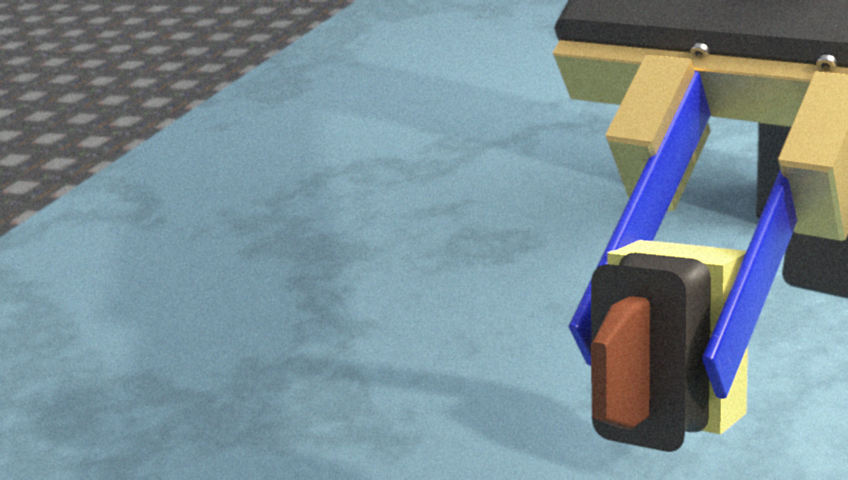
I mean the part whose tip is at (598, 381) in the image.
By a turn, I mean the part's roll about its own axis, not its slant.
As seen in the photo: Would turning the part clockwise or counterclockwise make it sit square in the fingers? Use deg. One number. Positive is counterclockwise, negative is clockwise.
-5

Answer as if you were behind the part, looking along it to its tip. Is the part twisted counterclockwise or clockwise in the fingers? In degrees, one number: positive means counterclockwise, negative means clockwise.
-5

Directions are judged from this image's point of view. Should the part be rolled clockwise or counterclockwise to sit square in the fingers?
Clockwise
